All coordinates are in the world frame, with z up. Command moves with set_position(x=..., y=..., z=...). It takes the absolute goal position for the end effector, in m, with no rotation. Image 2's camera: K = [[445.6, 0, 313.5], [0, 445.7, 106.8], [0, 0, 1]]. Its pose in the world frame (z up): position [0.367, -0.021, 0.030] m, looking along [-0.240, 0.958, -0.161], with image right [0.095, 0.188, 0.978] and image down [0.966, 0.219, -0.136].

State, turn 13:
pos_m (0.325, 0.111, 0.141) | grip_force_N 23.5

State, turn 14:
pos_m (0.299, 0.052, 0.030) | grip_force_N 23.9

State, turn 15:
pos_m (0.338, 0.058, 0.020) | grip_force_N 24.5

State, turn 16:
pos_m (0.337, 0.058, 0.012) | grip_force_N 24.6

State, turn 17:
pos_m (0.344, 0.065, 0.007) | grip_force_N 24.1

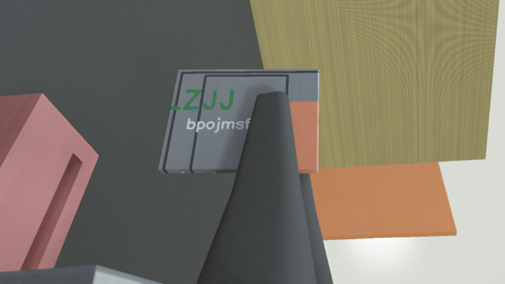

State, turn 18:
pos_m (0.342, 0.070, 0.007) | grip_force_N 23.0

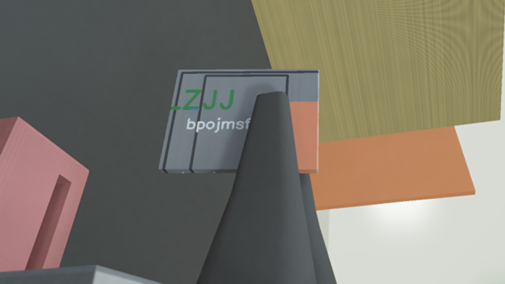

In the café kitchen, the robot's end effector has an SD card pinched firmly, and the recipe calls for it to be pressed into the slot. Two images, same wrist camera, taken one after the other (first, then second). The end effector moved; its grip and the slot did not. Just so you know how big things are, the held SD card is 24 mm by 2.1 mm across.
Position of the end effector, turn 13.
(0.325, 0.111, 0.141)
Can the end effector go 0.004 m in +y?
set_position(x=0.342, y=0.074, z=0.007)
